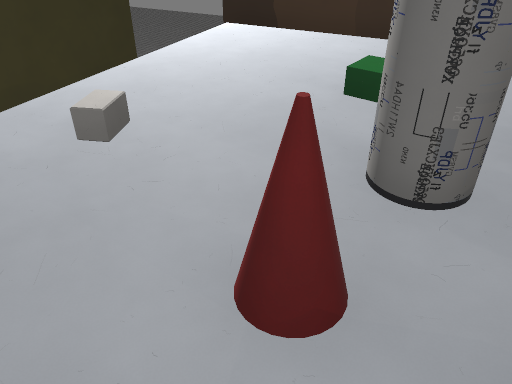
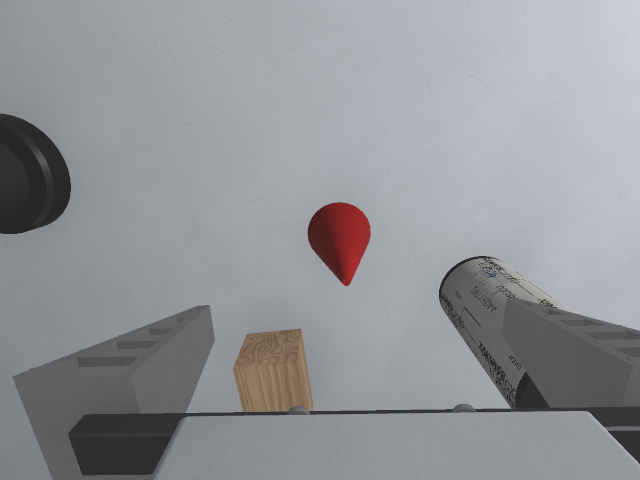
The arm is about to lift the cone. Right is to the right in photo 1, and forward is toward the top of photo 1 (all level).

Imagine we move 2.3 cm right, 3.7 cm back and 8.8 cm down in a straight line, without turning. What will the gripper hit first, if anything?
Nothing
